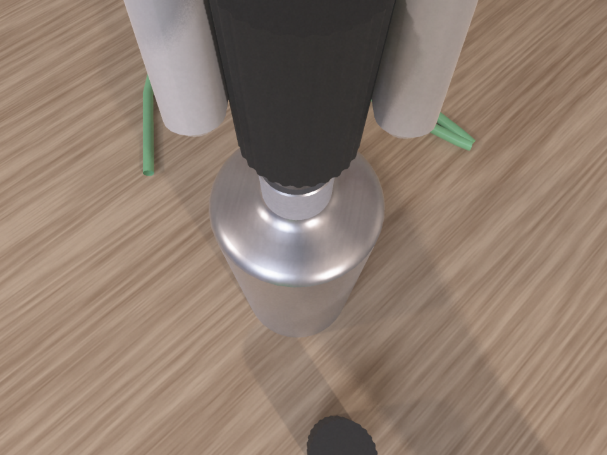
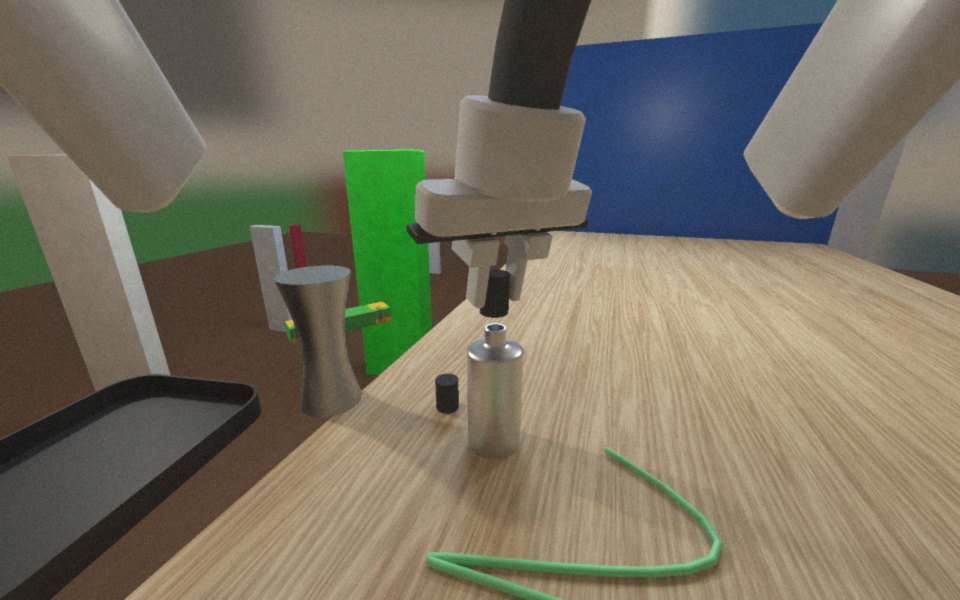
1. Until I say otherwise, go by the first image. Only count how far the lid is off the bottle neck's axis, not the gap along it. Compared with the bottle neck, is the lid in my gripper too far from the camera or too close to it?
It's too close to the camera.

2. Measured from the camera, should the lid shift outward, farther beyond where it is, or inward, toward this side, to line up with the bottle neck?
Outward

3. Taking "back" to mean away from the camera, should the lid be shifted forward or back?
back
